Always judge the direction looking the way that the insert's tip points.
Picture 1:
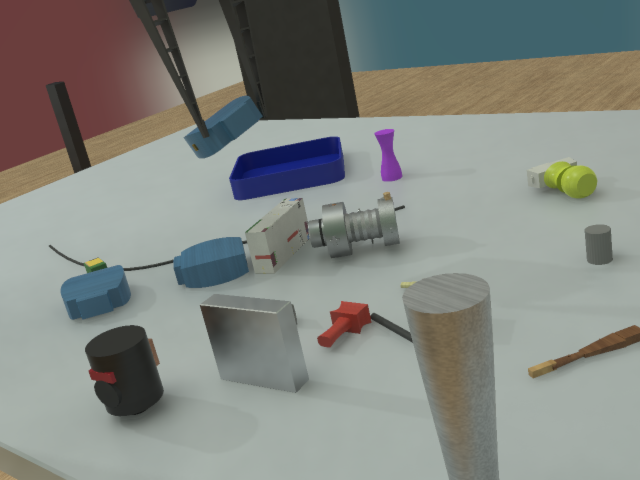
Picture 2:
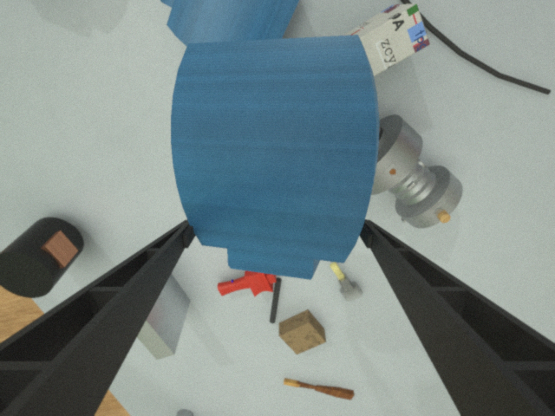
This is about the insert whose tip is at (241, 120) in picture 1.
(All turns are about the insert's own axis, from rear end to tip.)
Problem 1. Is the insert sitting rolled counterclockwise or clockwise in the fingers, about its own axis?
Clockwise
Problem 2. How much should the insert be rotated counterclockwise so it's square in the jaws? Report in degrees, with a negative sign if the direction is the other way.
17
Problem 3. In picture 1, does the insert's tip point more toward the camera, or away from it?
Toward
